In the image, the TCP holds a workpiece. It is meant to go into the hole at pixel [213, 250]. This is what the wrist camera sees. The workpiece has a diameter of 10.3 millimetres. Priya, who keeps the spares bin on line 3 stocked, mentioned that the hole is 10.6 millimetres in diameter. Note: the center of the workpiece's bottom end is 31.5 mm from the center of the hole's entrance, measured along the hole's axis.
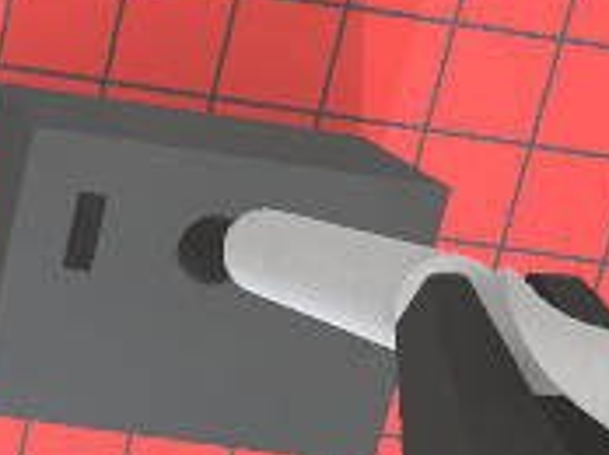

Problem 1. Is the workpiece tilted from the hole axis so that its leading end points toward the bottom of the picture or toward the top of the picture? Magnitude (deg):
down, 14°
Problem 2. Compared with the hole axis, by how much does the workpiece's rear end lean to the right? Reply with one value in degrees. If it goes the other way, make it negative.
-2
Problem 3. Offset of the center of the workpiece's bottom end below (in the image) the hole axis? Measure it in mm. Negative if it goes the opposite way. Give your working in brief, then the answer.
Leading end at x=262, y=250, hole at x=213, y=250
Gap along the axis ≈ 31.5 mm
Pushed straight in, it lands at x=170, y=170
Its miss has a component of 80.1 px toward the top of the picture
Scale that way ≈ 6.68 px/mm
Offset = 80.1 / 6.68 = 12.0 mm
So: -12.0
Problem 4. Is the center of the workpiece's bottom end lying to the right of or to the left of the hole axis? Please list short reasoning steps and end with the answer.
Leading end at x=262, y=250, hole at x=213, y=250
Gap along the axis ≈ 31.5 mm
Pushed straight in, it lands at x=170, y=170
Its miss has a component of 49.8 px to the left
Scale that way ≈ 6.94 px/mm
Offset = 49.8 / 6.94 = 7.2 mm
So: left
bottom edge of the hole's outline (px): x=210, y=285
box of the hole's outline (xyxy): [177, 215, 250, 285]
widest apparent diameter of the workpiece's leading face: 68 px
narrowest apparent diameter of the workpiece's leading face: 67 px
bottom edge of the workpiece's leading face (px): x=263, y=284
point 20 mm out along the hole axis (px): x=272, y=305
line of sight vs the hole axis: 30°
